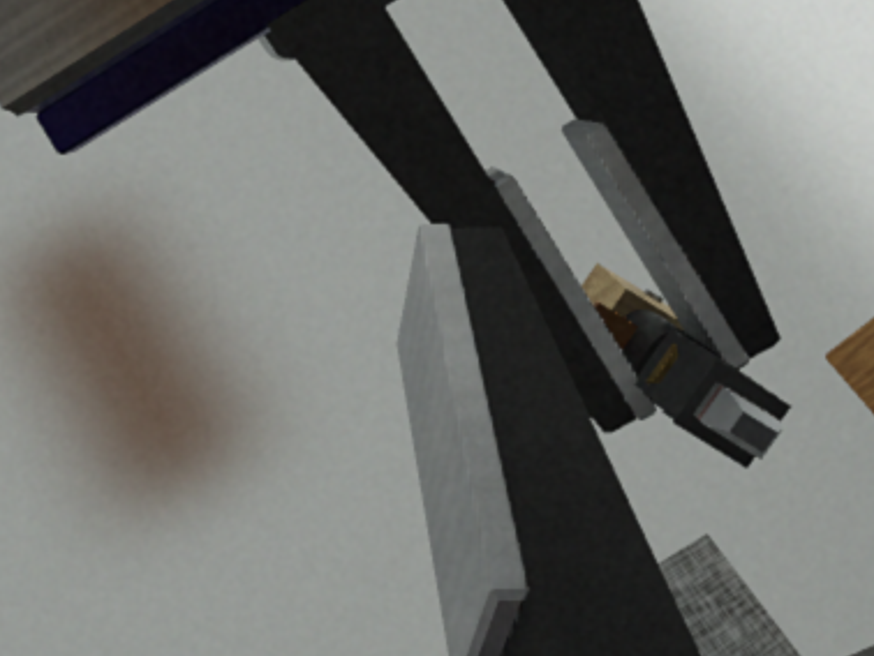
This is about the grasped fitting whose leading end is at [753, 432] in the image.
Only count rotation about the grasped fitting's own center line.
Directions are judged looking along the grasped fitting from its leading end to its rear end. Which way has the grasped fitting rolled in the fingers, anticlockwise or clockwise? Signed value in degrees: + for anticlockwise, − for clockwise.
27

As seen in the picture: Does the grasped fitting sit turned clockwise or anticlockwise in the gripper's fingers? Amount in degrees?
Anticlockwise, 27 degrees

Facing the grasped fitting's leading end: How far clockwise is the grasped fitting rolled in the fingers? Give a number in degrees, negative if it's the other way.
-27
